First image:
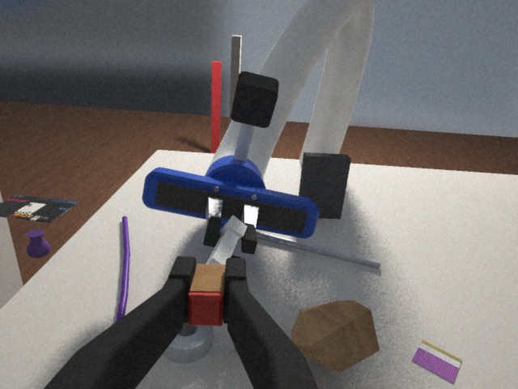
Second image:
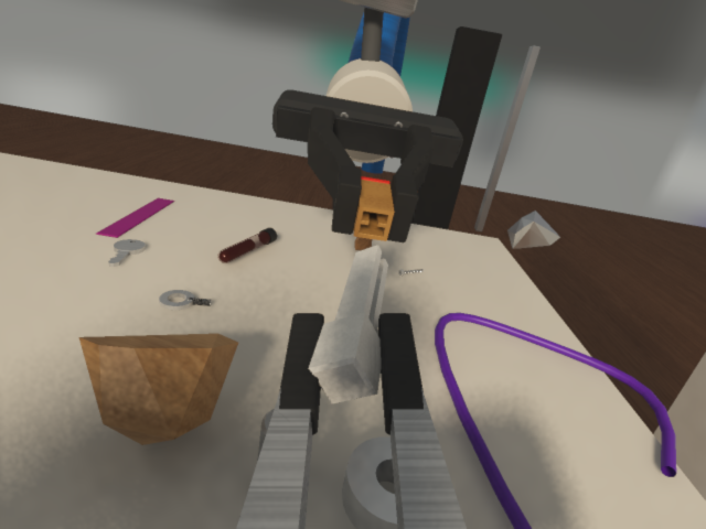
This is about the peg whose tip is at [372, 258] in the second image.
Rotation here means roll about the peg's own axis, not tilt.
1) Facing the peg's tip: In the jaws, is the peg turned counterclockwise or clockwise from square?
Clockwise
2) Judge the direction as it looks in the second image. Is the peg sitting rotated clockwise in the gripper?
No
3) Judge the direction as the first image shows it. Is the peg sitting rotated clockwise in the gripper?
Yes
